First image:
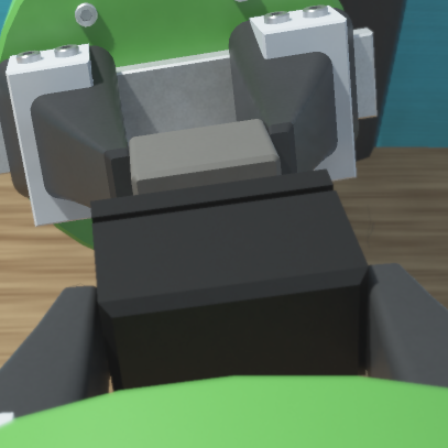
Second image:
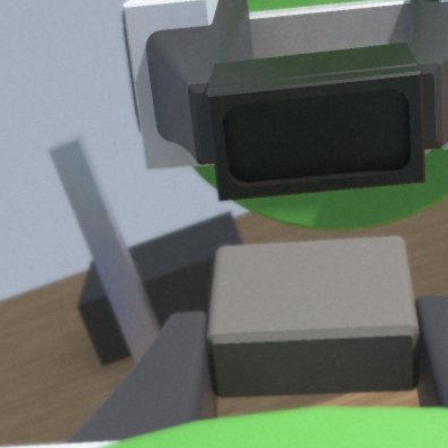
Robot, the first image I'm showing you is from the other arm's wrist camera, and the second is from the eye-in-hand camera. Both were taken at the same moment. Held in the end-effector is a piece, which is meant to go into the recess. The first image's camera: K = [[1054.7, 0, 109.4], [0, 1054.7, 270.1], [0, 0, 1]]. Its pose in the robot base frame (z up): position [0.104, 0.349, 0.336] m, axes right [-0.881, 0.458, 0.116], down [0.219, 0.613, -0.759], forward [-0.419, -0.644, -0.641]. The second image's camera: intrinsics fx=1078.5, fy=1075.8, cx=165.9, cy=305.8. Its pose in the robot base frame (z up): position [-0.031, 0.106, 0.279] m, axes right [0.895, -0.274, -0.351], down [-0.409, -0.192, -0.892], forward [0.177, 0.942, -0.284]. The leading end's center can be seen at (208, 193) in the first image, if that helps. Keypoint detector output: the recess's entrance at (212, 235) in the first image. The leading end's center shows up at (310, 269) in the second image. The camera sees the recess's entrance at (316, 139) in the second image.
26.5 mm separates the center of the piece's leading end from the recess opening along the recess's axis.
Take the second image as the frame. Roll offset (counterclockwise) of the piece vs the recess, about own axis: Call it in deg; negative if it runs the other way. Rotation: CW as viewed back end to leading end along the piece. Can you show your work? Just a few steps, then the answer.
Across its leading end, its midline runs from (225, 273) to (398, 264)
Matched to the recess, that would run from (225, 275) to (398, 262)
So it's rolled about 1° clockwise
Answer: -1
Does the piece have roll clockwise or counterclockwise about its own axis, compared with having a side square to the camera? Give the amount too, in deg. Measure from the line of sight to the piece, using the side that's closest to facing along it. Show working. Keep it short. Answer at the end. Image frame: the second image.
Across its leading end, its midline runs from (225, 273) to (398, 264)
Square to the camera, that would run from (224, 271) to (398, 266)
So it's rolled about 2° counterclockwise
Answer: counterclockwise, 2°
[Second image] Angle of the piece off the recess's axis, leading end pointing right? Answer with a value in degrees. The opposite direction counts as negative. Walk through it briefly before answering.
Leading end at (310, 269)
20 mm back along its center line: (312, 362)
If it were straight, that would be at (314, 334)
The difference has a component of 4.0 px left
At about 8.61 px/mm, that's 4.0 / 8.61 = 0.5 mm
Its back end leans asin(0.5 / 20) = 1° that way, so its leading end points right
Answer: 1
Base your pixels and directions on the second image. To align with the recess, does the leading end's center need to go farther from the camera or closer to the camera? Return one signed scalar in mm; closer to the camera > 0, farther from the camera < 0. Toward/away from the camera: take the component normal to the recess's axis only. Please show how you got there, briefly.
The second image: leading end at (310, 269), recess at (316, 139)
The first image: leading end at (208, 193), recess at (212, 235)
Let g be the gap along the axis, d the offset away from the second image's camera, and s the offset to the right in the second image
s ≈ -2.2 mm
In the second image it looks 16.9 mm out along the axis: 0.27 g + 0.96 d + 0.02 s = 16.9
In the first image it looks 6.9 mm out along the axis: 0.58 g - 0.81 d + 0.09 s = 6.9
Solving: g = 26.5 mm, d = 10.2 mm
Answer: 10.2
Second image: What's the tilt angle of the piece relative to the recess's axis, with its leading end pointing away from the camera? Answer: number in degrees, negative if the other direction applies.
-11
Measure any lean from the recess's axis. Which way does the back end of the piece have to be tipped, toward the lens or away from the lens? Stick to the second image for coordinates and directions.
Toward the lens
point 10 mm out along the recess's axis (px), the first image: (202, 197)
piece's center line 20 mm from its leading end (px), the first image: (198, 153)
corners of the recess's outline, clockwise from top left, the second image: (220, 106), (408, 86), (411, 171), (230, 188)
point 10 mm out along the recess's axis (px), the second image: (318, 158)
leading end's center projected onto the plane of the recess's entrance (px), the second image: (307, 204)
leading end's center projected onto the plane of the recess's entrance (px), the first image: (232, 291)
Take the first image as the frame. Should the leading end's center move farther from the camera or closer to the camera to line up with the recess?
closer
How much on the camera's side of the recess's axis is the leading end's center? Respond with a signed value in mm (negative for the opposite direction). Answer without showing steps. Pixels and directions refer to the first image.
-10.4
